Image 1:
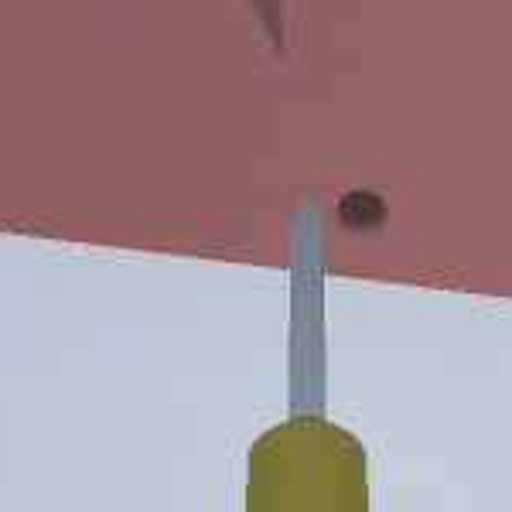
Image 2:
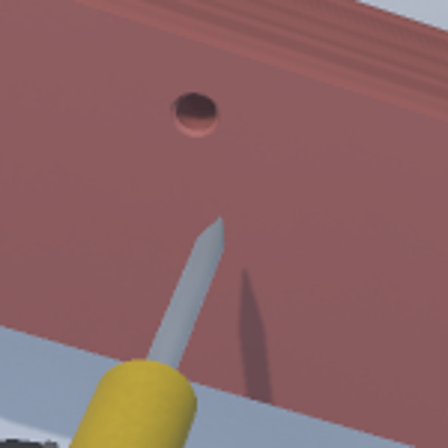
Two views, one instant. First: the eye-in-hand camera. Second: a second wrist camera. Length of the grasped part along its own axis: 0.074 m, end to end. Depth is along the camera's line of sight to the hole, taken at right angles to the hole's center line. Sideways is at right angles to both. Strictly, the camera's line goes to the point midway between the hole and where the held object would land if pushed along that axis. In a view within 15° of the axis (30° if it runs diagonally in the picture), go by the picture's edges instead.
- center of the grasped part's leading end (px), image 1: [307, 198]
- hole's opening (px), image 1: [360, 211]
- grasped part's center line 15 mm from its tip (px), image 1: [307, 335]
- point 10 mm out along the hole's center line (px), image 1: [364, 295]
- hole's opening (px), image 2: [195, 115]
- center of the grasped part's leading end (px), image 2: [220, 219]
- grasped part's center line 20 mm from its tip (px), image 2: [167, 350]
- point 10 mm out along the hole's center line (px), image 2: [169, 167]
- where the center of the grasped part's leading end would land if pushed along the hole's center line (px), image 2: [234, 184]
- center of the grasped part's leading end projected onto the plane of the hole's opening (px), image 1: [307, 148]

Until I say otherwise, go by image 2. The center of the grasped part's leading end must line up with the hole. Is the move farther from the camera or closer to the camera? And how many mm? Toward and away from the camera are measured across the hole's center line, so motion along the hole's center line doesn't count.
6.1 mm closer

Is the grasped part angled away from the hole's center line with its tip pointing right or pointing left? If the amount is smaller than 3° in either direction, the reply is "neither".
neither

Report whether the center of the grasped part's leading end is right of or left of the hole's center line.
right

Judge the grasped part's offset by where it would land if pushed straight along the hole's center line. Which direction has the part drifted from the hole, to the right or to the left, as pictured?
It has drifted to the right.
